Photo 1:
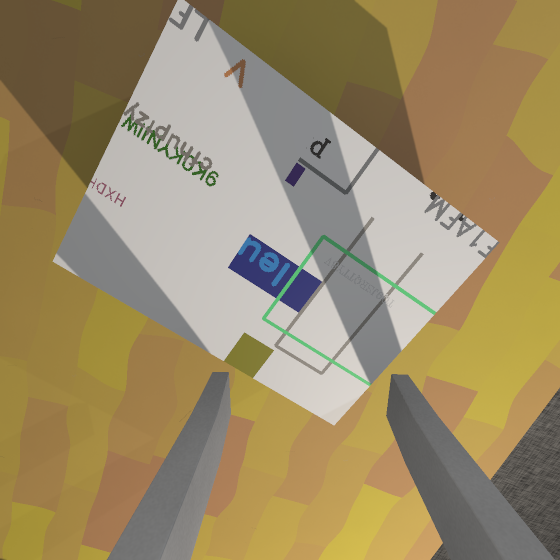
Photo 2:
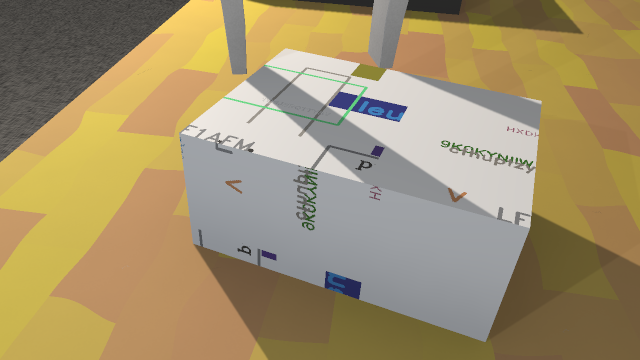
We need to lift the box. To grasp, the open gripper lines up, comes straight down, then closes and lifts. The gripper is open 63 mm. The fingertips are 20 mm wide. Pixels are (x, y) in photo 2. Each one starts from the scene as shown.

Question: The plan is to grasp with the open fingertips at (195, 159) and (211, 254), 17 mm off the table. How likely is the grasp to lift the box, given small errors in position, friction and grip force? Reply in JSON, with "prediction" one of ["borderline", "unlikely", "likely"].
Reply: {"prediction": "unlikely"}

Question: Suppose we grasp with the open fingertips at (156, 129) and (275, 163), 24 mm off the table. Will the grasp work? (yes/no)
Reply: no
